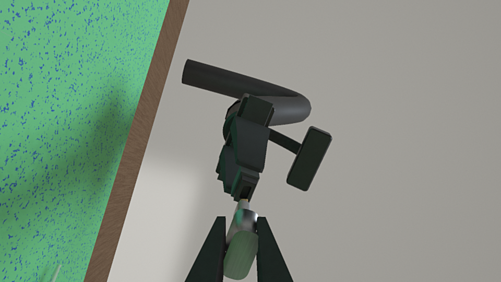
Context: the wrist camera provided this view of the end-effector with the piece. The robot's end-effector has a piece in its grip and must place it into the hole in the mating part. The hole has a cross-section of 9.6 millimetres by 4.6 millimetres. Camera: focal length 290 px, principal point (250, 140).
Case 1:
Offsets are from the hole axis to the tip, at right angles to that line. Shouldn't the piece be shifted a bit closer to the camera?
Yes
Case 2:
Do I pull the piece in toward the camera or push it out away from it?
Pull it in toward the camera, 1.8 mm.
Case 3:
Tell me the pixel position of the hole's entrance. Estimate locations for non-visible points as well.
(245, 192)
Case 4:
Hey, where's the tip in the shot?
(241, 205)
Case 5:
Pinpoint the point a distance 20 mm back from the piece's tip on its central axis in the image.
(241, 225)
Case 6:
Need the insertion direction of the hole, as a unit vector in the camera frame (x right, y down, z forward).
[-0.02, -0.25, 0.97]
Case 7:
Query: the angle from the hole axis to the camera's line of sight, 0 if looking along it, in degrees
24 deg
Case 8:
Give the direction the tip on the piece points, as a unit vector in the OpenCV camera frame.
[-0.02, -0.25, 0.97]
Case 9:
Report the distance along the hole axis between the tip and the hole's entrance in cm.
1.13 cm
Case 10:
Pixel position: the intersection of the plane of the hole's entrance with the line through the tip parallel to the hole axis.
(242, 195)
